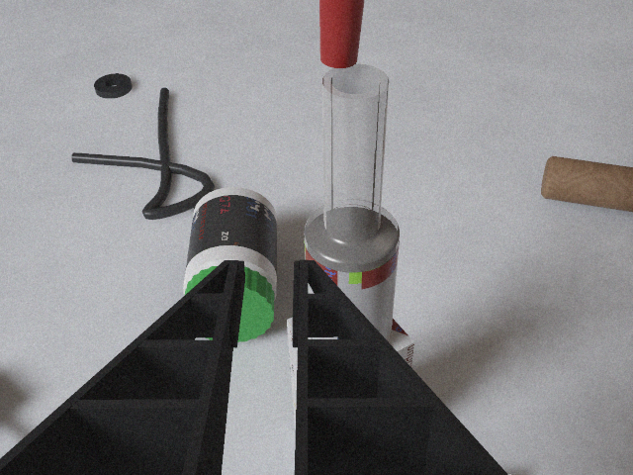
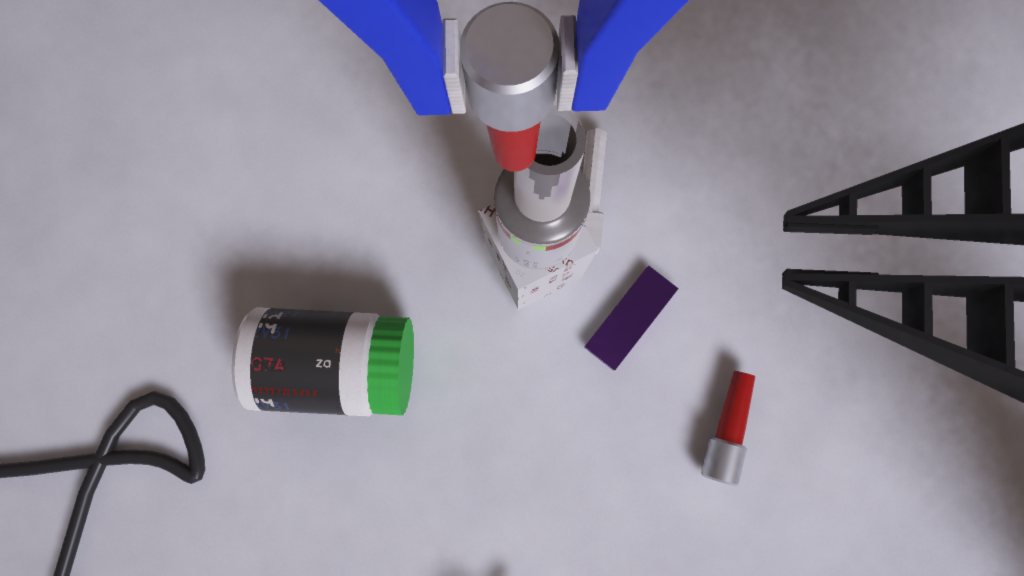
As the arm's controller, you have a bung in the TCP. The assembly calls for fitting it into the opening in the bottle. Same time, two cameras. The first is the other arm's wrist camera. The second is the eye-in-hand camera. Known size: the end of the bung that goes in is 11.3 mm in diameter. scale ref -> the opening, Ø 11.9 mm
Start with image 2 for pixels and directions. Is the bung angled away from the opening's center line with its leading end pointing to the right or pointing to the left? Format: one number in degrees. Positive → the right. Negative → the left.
+1
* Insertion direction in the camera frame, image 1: [0.01, 0.72, 0.70]
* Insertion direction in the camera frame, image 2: [0.01, 0.13, 0.99]
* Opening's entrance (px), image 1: (355, 80)
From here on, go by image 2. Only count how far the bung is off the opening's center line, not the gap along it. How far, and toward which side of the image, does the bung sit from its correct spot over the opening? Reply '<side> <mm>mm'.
left 7.5mm
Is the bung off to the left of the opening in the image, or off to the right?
It's off to the left.
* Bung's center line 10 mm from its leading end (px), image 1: (340, 21)
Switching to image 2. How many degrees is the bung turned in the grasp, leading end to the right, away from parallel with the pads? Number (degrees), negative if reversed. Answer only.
+1
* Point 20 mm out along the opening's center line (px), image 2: (554, 105)
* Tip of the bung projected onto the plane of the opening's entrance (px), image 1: (338, 65)
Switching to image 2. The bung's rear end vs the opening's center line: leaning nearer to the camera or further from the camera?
Further
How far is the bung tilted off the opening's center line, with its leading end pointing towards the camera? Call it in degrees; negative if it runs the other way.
+2
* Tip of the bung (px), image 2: (514, 151)
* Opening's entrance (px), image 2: (549, 139)
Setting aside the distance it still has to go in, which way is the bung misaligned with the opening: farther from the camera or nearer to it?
Nearer
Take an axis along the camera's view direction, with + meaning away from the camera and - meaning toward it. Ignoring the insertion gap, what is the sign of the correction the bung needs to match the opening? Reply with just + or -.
+
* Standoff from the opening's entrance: 1.7 mm
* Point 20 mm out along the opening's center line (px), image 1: (357, 1)
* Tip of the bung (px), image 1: (338, 59)
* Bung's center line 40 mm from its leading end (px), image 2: (510, 65)
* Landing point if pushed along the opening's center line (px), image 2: (514, 153)
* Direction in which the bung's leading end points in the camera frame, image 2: [0.02, 0.17, 0.98]
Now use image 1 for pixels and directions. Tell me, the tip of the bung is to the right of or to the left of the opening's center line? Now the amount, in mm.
Left, 4.2 mm
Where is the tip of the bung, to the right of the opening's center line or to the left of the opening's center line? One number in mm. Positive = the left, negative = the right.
+4.2
